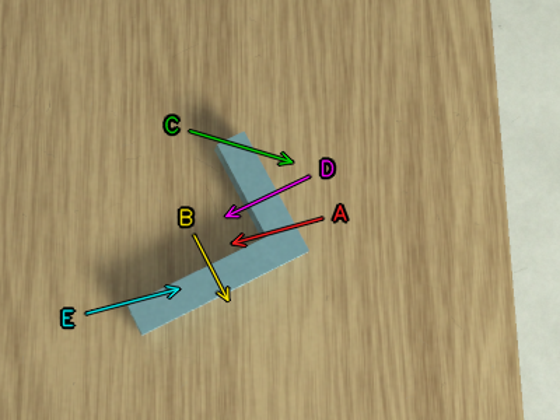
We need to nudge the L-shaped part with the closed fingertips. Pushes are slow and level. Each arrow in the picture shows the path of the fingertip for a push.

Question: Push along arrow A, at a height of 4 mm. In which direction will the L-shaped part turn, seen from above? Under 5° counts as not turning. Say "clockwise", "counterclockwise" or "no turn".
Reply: no turn
